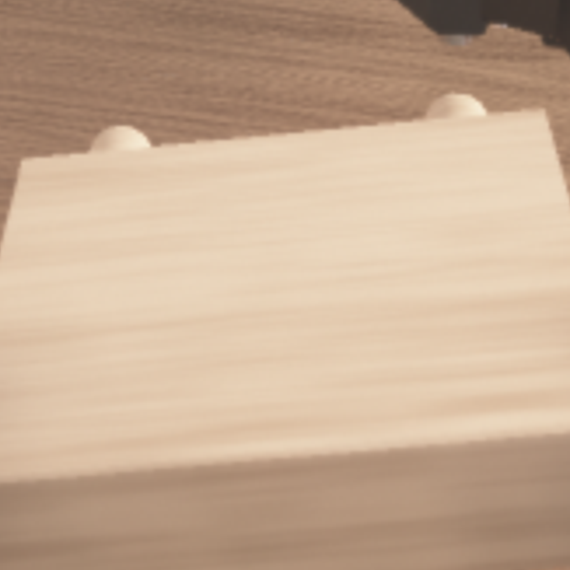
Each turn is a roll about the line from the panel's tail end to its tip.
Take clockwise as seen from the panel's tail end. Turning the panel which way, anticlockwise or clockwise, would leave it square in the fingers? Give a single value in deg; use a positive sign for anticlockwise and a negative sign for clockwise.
-6
